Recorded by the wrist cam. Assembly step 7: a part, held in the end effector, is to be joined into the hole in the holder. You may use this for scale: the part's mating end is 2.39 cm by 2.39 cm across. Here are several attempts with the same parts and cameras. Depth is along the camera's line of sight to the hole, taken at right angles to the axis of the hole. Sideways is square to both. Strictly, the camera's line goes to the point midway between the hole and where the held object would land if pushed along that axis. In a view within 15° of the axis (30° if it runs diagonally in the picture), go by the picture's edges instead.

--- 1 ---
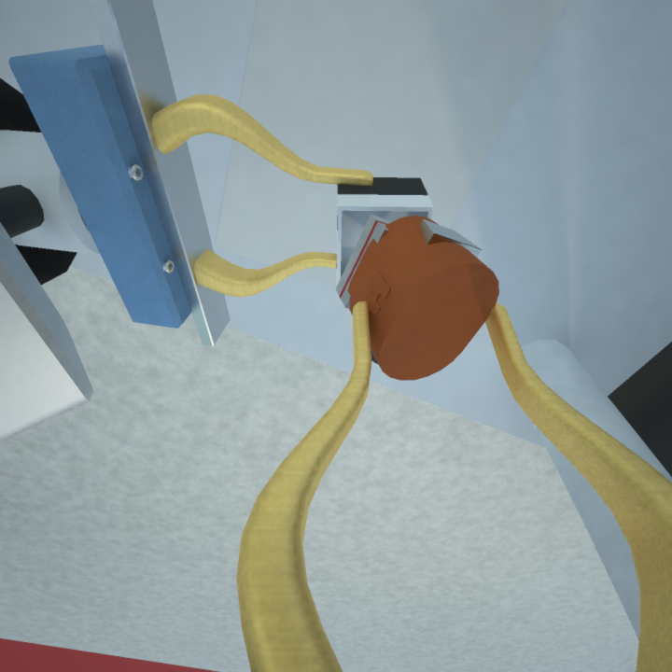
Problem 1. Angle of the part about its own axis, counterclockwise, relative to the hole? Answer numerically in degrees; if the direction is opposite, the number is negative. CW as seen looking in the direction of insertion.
-24
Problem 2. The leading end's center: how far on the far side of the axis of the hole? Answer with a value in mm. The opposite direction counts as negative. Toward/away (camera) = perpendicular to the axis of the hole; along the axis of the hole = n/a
-0.1
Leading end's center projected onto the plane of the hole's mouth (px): [383, 249]
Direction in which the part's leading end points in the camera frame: [-0.29, -0.64, 0.72]
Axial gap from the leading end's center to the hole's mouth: 7.2 mm

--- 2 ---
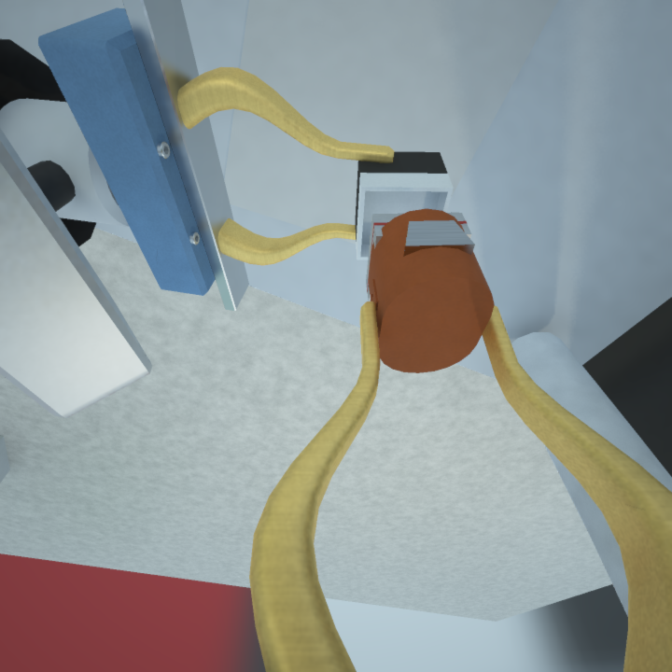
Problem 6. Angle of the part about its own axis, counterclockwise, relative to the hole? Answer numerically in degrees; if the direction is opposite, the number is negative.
0
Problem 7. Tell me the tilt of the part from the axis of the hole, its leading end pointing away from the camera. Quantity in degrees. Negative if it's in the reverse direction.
-1
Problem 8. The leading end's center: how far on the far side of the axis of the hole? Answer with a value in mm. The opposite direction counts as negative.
-4.2
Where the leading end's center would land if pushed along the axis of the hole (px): [402, 215]
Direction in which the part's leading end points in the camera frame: [-0.04, -0.78, 0.63]
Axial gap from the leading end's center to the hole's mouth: 16.8 mm

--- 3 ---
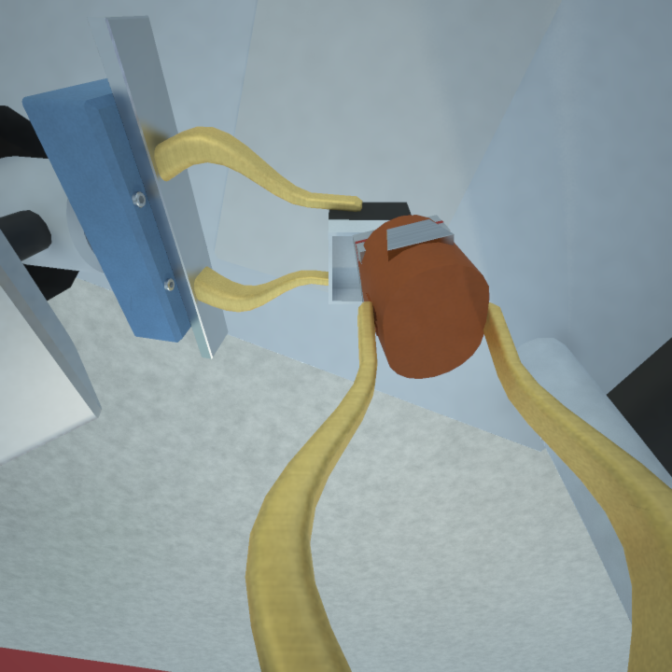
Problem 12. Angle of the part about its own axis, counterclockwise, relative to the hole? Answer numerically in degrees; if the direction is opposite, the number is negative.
10
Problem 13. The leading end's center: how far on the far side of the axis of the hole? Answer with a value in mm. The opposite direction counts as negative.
-7.4
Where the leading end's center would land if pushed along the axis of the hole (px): [392, 245]
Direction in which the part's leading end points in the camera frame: [-0.17, -0.66, 0.73]
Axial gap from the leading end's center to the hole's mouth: 8.7 mm

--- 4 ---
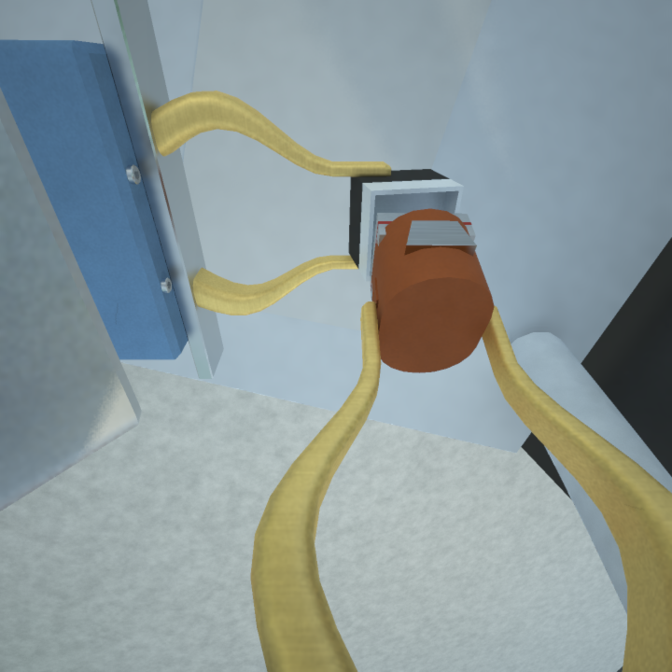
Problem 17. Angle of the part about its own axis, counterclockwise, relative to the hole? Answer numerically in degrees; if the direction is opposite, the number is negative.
1
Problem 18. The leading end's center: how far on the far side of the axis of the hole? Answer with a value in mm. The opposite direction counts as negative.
-0.2
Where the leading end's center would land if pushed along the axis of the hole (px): [407, 240]
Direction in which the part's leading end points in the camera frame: [0.00, -0.78, 0.63]
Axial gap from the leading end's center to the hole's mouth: 5.5 mm

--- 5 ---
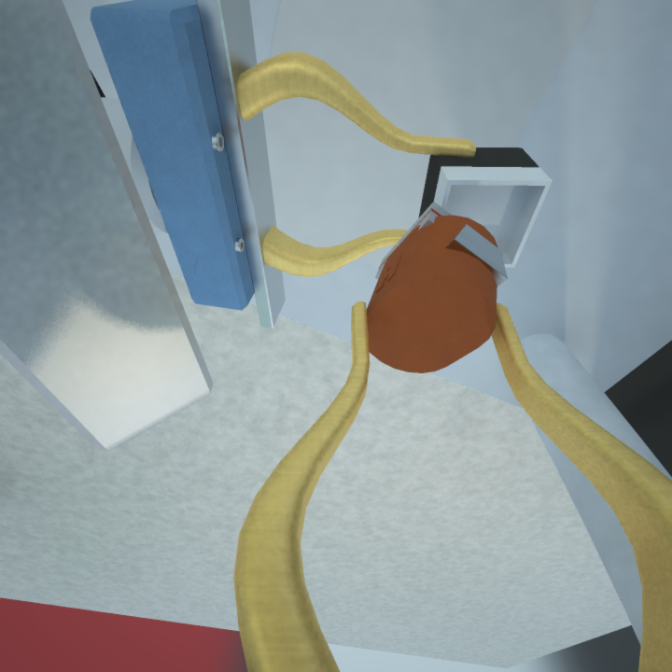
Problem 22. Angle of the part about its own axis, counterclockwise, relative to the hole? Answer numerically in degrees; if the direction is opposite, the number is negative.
-29
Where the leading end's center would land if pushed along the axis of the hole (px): [436, 244]
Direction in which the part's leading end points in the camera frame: [0.31, -0.70, 0.64]
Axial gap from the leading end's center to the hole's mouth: 5.0 mm

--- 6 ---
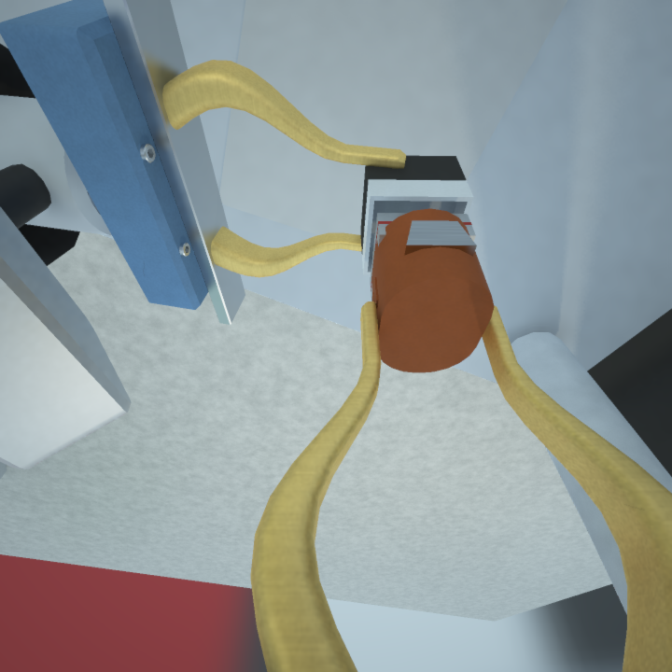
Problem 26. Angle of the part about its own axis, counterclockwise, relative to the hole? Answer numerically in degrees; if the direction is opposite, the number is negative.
0
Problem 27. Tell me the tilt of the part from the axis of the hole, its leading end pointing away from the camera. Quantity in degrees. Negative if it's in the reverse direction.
0
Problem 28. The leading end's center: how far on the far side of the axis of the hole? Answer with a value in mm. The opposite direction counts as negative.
0.5
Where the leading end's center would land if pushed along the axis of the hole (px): [412, 241]
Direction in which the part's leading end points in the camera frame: [0.01, -0.78, 0.63]
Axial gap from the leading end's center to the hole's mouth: 3.0 mm

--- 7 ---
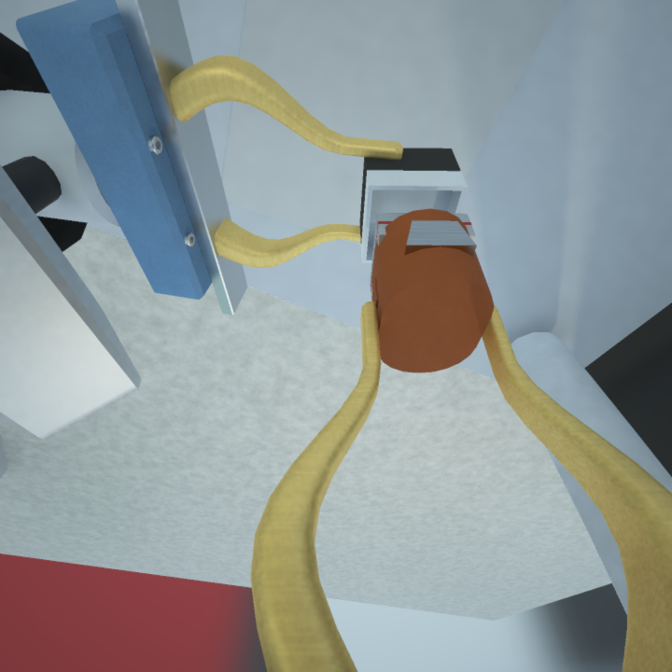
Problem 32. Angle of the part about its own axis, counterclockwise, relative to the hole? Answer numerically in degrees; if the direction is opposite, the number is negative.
0
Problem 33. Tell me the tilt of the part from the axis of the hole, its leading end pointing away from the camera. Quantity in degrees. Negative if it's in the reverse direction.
0
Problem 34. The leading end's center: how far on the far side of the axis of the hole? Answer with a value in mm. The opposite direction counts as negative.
0.0
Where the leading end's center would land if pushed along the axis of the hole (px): [409, 228]
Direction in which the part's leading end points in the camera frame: [0.00, -0.78, 0.63]
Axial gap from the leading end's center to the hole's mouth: 9.5 mm

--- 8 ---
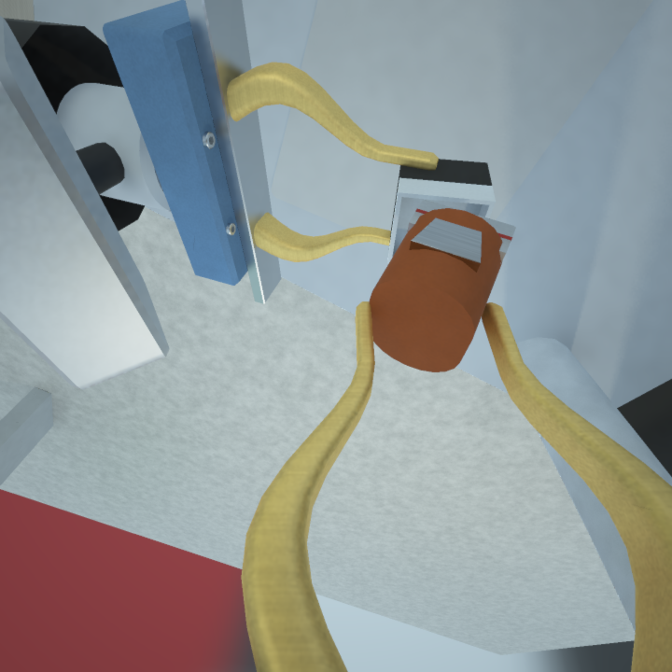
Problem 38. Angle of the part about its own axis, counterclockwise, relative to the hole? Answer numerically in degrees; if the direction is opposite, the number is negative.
0
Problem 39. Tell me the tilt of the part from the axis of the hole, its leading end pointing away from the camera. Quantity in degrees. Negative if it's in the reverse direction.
-2
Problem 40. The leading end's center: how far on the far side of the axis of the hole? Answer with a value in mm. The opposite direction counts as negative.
-5.3
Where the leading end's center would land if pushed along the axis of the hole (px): [455, 219]
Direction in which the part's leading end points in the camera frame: [0.46, -0.76, 0.46]
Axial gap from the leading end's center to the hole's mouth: 12.6 mm
